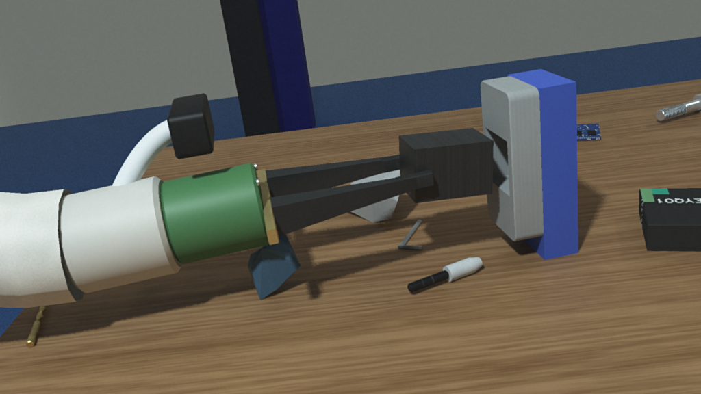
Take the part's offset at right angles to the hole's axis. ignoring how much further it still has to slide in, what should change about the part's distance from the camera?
make it closer
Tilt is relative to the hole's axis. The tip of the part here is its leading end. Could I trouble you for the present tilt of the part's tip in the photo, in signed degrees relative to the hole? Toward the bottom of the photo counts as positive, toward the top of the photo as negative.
+4°
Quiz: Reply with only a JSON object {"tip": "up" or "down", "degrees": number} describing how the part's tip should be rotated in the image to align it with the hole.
{"tip": "up", "degrees": 4}
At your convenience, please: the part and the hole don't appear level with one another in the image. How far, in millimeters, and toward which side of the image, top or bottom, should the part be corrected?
Toward the bottom, 2.6 mm
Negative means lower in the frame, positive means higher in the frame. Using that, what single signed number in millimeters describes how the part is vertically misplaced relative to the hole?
+2.6 mm
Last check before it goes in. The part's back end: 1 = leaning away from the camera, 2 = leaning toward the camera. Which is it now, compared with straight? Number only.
2
